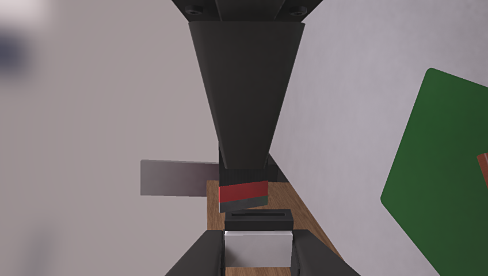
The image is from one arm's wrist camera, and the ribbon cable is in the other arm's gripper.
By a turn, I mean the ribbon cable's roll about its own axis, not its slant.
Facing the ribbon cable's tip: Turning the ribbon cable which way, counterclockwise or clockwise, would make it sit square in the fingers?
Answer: counterclockwise
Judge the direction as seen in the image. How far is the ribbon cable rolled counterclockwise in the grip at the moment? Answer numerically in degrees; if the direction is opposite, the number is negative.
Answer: 22
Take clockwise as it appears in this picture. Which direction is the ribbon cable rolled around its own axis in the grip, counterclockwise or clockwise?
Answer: counterclockwise
